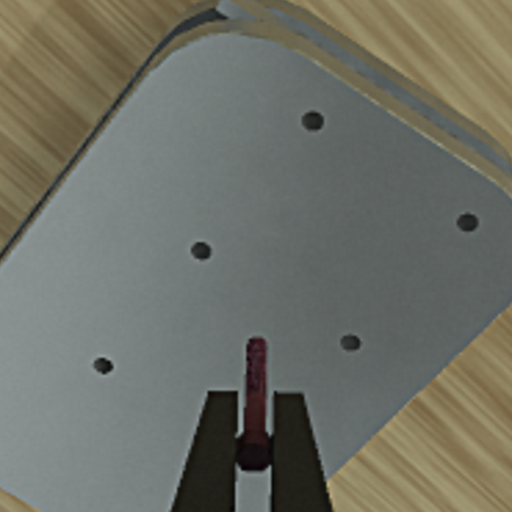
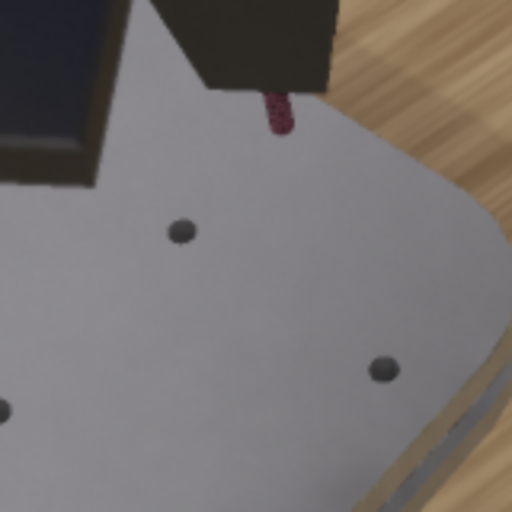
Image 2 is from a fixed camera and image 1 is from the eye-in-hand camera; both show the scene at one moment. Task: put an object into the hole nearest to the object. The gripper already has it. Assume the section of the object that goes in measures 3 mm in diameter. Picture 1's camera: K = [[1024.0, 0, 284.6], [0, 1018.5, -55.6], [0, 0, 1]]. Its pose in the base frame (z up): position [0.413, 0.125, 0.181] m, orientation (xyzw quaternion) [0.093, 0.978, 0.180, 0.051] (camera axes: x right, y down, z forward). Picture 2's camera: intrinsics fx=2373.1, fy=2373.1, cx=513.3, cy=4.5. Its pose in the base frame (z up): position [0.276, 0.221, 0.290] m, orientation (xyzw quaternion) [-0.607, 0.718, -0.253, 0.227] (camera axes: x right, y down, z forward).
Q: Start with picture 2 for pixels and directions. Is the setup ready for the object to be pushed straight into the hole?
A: Not yet. Swing the object's rear end 4° further from the camera, pivoting on its tip. Move the object 0.8 cm to the right and 0.8 cm nearer to the camera. Then slide it straight in.

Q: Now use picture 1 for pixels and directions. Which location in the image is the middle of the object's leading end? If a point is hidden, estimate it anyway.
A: (257, 344)

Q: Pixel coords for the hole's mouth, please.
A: (312, 121)

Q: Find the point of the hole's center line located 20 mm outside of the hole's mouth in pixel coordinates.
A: (307, 186)

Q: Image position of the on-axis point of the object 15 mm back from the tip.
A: (254, 429)

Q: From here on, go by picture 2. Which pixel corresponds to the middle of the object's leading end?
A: (282, 125)

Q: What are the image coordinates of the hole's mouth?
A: (384, 369)

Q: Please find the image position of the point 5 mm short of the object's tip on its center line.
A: (277, 102)

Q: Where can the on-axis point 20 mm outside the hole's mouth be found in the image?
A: (374, 285)

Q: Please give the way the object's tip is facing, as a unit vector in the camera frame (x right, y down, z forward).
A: [0.03, 0.58, 0.81]

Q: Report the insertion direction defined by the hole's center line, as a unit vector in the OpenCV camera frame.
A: [0.02, 0.64, 0.77]

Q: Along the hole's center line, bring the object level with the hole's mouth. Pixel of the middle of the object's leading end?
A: (313, 328)

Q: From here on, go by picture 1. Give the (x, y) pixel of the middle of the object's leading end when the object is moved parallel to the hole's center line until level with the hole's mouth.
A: (279, 166)

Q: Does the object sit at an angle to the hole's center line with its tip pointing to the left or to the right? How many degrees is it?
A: left, 4°
